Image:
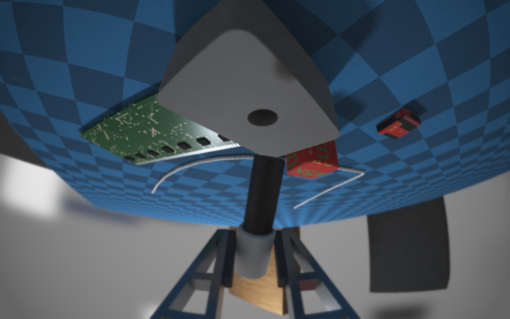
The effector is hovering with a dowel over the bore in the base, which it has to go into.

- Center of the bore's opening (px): (262, 118)
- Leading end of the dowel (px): (269, 157)
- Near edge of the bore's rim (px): (262, 109)
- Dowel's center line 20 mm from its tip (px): (256, 231)
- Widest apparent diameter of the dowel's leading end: 32 px
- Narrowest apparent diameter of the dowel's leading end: 4 px
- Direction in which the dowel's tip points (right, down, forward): [0.16, -0.98, -0.14]
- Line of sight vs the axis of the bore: 56 degrees
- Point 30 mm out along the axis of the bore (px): (264, 228)
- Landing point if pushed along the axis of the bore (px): (268, 113)
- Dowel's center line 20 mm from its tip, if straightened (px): (271, 242)

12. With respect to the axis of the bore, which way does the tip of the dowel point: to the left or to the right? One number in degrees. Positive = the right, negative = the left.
11

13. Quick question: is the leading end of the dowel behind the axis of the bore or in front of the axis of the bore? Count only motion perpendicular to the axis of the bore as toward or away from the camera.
In front

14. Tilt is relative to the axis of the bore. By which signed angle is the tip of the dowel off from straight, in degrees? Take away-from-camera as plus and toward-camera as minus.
-30°
